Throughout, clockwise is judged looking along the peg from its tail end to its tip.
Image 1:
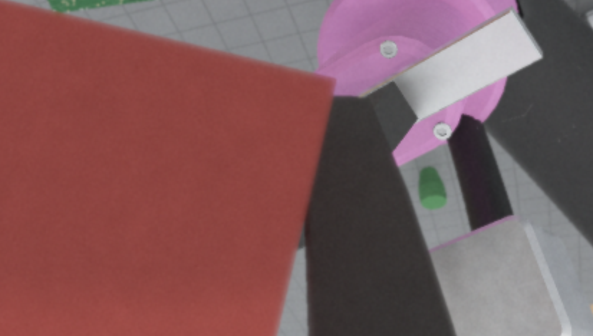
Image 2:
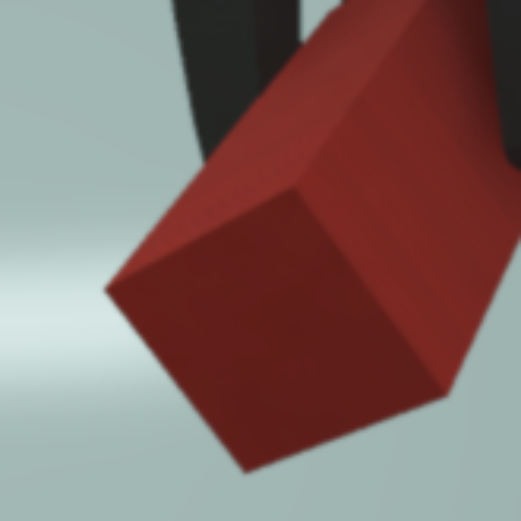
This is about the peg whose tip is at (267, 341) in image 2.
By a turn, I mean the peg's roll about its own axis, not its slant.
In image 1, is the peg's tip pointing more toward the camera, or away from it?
Away
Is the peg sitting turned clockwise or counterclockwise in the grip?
Clockwise
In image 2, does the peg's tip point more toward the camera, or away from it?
Toward
